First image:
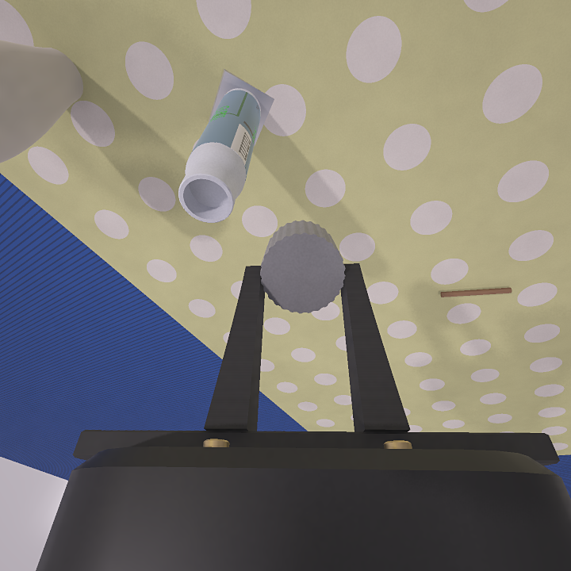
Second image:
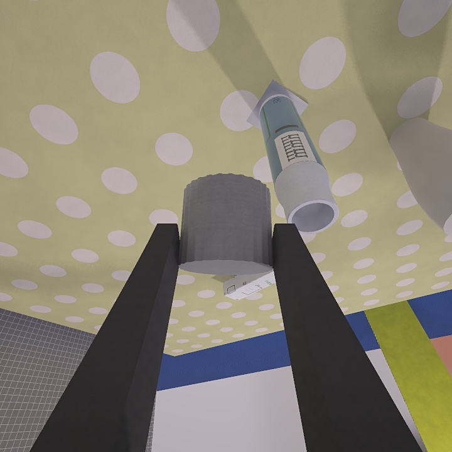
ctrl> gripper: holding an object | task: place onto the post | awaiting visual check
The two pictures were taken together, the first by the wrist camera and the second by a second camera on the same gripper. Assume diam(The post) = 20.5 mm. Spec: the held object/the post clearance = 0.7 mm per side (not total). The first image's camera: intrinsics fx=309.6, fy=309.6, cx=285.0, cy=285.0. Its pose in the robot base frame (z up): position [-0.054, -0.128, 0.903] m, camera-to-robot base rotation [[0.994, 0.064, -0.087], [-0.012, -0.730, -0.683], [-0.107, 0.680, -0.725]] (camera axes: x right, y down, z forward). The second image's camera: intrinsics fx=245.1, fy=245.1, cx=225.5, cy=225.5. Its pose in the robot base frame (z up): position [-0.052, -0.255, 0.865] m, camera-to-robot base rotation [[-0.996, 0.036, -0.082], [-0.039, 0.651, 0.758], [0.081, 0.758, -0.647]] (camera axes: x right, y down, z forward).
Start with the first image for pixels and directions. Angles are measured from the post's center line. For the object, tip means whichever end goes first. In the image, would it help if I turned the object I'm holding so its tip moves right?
No
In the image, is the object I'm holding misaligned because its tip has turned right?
Yes
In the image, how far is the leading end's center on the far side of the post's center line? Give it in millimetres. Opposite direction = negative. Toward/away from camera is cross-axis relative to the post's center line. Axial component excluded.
10.4
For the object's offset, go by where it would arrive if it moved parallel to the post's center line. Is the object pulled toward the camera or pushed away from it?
pushed
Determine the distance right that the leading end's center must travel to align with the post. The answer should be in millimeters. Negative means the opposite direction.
-38.6
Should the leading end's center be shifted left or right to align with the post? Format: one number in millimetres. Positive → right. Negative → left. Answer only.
-38.6
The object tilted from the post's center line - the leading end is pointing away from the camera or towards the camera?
Away
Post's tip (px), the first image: [206, 200]
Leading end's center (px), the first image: [301, 255]
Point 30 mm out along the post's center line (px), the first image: [186, 251]
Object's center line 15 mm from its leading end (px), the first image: [301, 267]
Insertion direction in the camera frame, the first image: [0.02, -0.71, 0.70]
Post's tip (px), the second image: [312, 218]
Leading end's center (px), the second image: [227, 195]
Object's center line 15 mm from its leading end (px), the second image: [226, 240]
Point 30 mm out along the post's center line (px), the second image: [335, 284]
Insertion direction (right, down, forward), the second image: [0.00, -0.73, 0.68]
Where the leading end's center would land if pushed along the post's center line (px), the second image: [226, 178]
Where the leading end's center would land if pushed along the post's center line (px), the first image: [300, 240]
